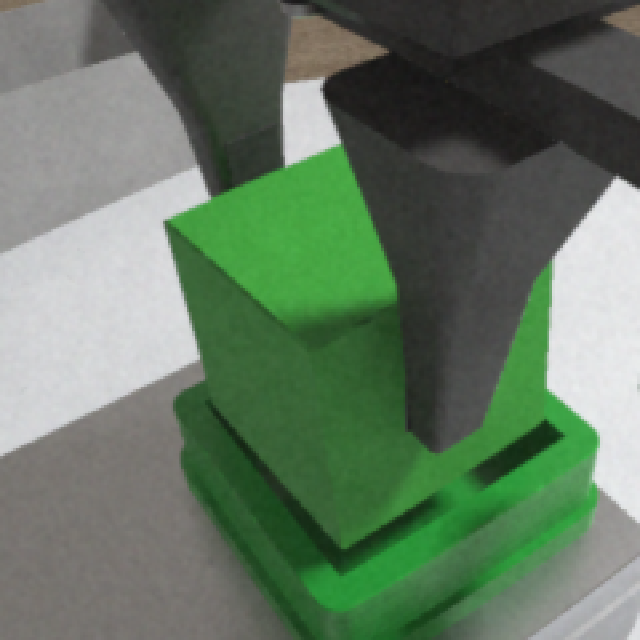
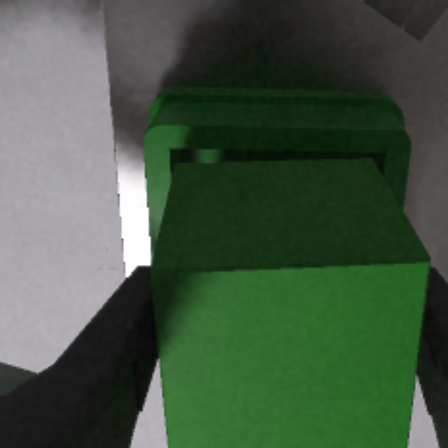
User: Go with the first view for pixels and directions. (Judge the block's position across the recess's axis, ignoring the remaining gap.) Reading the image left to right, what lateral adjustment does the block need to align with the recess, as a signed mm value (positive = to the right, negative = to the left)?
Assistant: +1.0 mm
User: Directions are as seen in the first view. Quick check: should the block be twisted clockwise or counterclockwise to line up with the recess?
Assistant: clockwise
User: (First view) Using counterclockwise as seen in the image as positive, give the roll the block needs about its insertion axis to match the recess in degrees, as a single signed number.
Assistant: -2
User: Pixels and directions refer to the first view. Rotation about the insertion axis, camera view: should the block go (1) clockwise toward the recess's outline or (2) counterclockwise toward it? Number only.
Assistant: 1
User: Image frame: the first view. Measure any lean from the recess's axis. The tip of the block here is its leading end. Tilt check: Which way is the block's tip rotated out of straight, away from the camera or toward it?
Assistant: The tip is rotated 2° toward the camera.
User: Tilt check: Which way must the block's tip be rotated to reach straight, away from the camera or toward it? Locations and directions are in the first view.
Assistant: The tip must be rotated 2° away from the camera.
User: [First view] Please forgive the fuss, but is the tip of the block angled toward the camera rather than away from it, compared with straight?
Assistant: Yes
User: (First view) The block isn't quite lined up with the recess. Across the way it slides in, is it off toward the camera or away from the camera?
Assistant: toward
